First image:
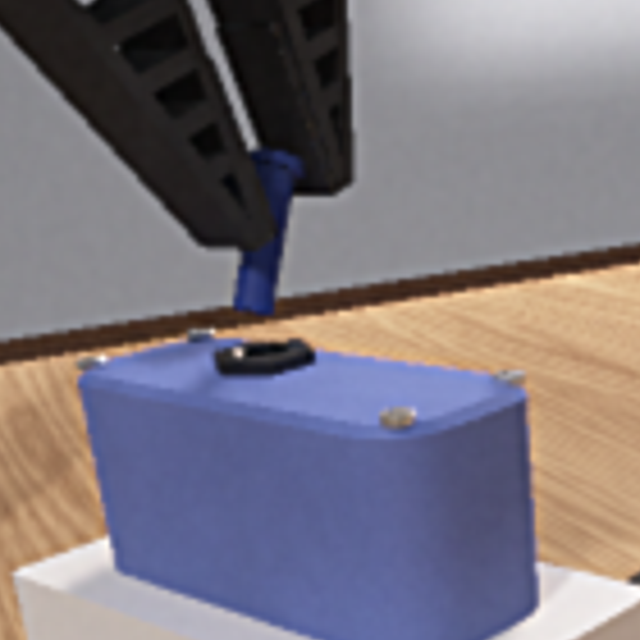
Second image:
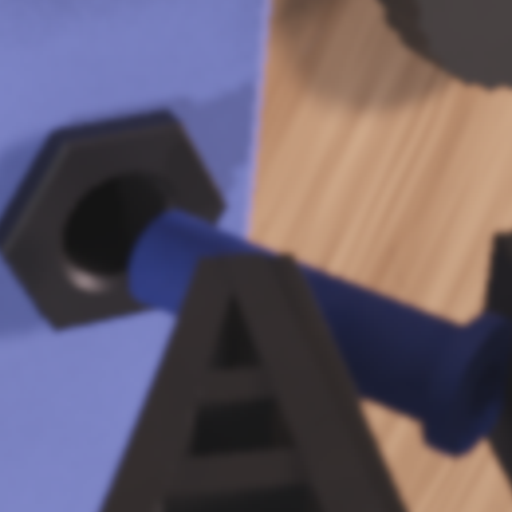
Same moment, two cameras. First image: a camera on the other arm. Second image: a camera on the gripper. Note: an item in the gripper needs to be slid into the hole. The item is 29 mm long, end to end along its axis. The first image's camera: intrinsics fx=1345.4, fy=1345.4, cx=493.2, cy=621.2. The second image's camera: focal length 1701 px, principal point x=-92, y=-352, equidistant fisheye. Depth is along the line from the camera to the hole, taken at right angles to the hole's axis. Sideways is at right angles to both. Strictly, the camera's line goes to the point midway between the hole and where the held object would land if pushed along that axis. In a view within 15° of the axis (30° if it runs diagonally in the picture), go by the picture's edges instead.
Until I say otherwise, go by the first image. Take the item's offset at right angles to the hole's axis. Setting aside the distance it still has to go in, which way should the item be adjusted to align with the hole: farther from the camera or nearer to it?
Nearer
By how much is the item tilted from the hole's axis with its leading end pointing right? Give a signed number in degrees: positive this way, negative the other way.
-17.4
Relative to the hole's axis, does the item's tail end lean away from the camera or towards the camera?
away
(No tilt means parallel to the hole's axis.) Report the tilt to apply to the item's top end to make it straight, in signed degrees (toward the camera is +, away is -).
+15.6°
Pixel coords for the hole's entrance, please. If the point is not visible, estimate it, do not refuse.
x=262, y=349
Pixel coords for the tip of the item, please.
x=252, y=311
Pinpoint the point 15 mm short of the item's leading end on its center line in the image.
x=265, y=233
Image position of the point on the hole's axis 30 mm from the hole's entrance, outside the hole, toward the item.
x=240, y=188
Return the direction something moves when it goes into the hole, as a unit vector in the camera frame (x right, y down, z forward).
[0.07, 0.91, 0.41]
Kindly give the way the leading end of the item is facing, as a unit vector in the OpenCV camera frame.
[-0.18, 0.98, 0.10]
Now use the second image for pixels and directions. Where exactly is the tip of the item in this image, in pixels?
x=161, y=257
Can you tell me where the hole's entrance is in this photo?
x=120, y=231
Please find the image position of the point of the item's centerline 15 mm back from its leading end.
x=317, y=323
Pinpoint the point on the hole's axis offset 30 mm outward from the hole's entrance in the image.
x=310, y=426
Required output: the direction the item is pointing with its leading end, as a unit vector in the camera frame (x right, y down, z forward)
[-0.68, -0.12, 0.72]
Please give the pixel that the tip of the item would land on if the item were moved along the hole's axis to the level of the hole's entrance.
x=121, y=216
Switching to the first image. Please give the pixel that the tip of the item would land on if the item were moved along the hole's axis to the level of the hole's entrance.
x=257, y=349
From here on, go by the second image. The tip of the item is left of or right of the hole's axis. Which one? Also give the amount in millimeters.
0.9 mm right
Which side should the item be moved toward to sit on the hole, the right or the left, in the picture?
left
